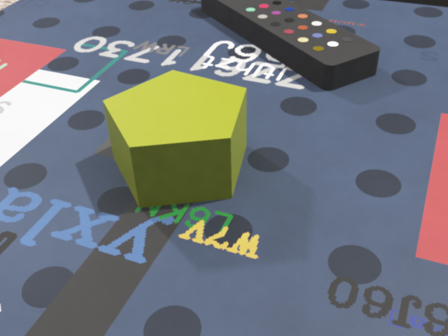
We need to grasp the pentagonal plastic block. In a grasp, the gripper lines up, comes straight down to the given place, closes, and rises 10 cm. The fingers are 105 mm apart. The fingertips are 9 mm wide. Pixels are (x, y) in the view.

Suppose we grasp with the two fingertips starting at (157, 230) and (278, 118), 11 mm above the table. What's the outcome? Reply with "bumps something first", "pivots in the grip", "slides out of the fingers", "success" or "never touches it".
slides out of the fingers
